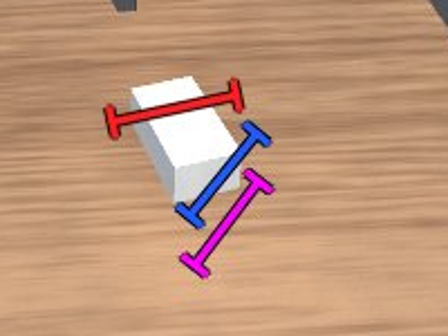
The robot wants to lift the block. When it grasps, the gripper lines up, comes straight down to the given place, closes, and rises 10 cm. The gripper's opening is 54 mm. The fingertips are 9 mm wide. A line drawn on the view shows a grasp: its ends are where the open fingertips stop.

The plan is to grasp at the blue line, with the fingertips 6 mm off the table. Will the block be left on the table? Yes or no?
Yes
